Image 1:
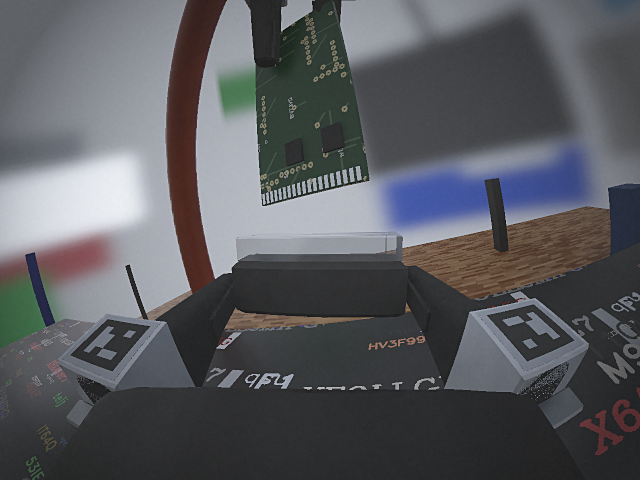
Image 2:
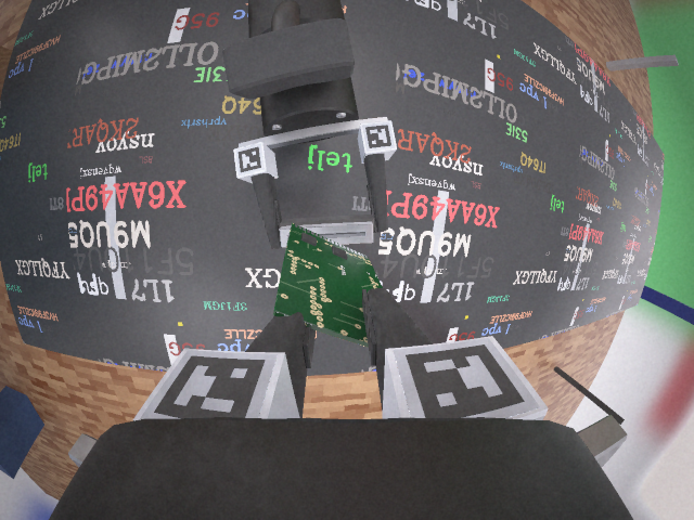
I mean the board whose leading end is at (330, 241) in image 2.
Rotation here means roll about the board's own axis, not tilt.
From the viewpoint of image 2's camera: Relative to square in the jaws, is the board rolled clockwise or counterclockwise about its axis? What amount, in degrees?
30° clockwise
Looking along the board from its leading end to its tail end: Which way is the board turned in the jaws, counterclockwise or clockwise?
Counterclockwise
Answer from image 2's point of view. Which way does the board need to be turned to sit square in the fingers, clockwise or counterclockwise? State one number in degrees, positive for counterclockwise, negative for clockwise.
+30
